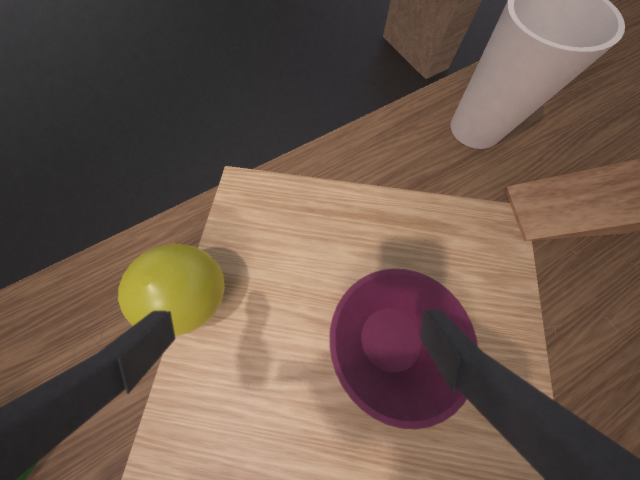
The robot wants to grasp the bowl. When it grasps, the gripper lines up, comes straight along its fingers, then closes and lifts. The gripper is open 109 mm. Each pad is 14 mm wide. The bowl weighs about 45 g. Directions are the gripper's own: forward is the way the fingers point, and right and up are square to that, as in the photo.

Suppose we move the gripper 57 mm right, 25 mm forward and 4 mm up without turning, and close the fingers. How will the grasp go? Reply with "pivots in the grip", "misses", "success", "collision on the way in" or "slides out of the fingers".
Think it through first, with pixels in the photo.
Open fingertips: (306, 289) and (511, 289)
Their height above the table: 54 mm
Way in: clear.
Between the pads: nothing. They close 23 mm short of it.
Answer: misses

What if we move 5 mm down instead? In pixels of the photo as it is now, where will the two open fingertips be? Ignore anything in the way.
(175, 334) and (420, 333)

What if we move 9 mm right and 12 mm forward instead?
(205, 310) and (430, 310)
